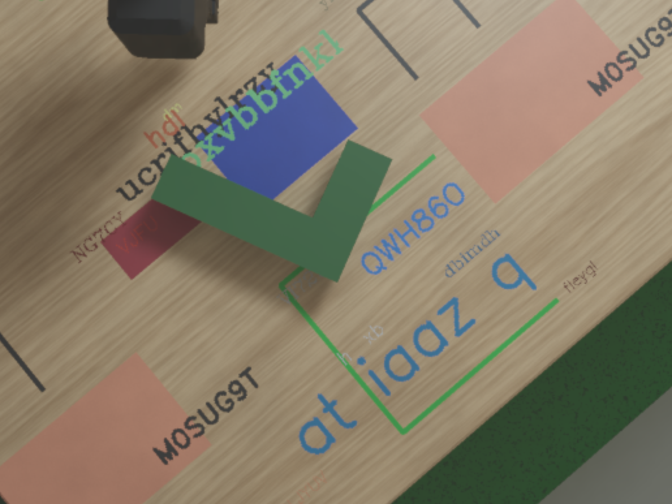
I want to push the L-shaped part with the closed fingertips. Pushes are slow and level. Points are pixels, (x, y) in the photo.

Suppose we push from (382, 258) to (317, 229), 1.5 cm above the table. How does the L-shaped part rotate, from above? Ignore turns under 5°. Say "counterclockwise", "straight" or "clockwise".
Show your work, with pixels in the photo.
In the photo, it goes mostly left.
The center of mass is at (283, 210).
The push's line passes through the center of mass.
Pushing left, through the center of mass, slides it with almost no turn.
Answer: straight
